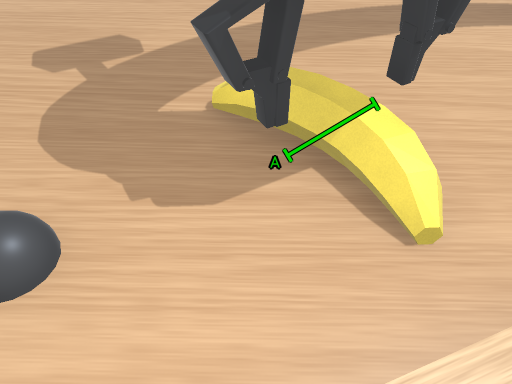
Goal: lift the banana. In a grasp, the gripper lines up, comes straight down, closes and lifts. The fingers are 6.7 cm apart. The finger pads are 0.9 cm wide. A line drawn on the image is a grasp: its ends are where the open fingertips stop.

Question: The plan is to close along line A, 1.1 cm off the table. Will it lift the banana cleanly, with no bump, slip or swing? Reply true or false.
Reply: true
